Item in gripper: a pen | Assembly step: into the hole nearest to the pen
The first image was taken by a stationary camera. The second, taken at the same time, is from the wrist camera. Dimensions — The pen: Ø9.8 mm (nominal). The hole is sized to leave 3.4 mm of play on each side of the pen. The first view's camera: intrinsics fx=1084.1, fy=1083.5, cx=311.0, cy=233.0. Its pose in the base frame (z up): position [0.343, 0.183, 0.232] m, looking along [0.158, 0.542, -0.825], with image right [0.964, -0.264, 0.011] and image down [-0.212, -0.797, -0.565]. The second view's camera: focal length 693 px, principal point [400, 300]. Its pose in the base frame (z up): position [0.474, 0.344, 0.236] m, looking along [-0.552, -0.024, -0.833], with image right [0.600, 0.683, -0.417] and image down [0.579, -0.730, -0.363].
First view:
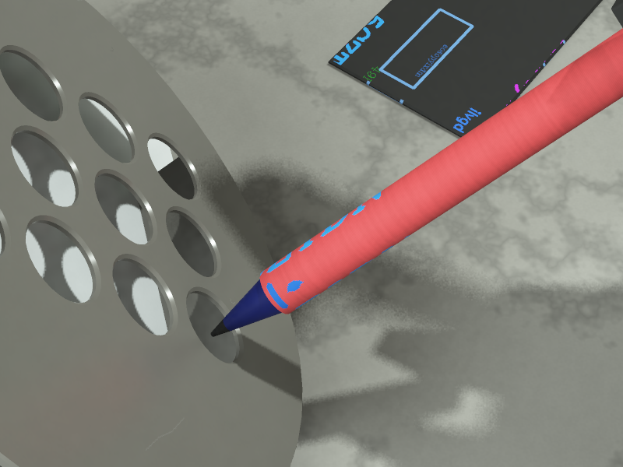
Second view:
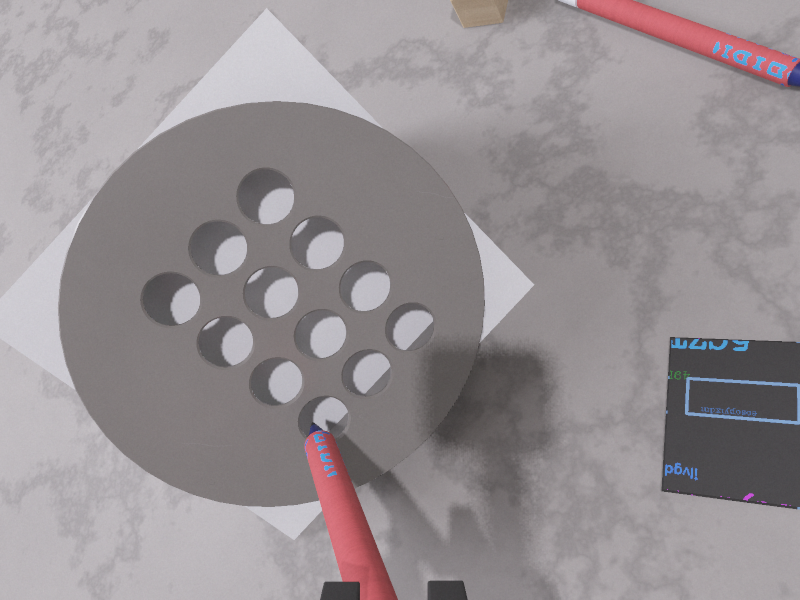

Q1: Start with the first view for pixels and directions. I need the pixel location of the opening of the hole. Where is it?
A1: [215, 325]

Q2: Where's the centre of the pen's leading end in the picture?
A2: [212, 334]

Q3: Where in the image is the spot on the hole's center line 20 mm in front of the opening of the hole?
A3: [292, 277]

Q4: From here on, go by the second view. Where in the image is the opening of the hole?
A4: [324, 420]

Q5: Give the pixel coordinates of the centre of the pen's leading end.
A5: [312, 423]

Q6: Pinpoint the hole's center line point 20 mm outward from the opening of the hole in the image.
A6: [333, 447]

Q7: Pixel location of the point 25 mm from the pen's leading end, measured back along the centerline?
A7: [324, 456]

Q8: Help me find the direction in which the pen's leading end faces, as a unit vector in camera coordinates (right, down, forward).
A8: [-0.25, -0.23, 0.94]

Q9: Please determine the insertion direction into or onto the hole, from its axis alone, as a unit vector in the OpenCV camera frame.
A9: [-0.24, -0.26, 0.93]

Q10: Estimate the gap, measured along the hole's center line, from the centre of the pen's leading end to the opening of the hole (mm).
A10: 0.2 mm

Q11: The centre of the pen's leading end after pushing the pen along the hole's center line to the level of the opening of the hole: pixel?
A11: [312, 423]

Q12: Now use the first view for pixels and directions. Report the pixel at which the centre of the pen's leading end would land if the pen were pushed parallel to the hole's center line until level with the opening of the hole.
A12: [211, 335]

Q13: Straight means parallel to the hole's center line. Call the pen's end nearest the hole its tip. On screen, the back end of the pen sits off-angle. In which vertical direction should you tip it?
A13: Down

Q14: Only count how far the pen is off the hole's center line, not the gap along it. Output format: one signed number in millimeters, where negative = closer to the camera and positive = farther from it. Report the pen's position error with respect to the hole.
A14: -3.7
